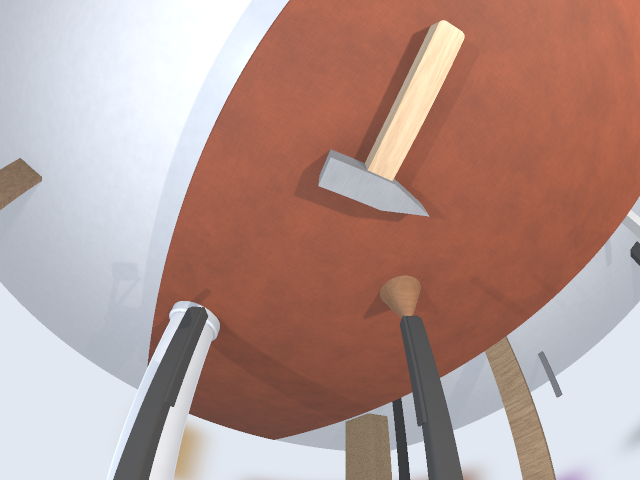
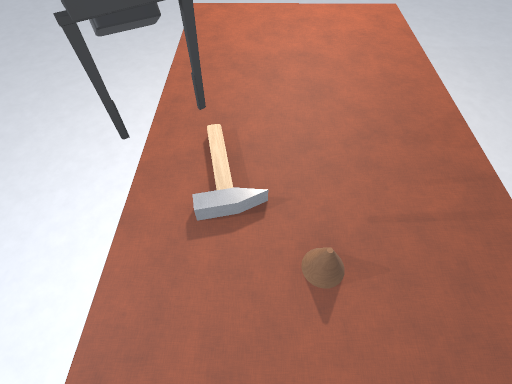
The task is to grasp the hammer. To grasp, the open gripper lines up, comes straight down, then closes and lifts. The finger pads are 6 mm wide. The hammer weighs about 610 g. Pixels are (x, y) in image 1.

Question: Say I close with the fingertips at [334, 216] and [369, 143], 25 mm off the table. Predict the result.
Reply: It's held firmly, and lifts cleanly.
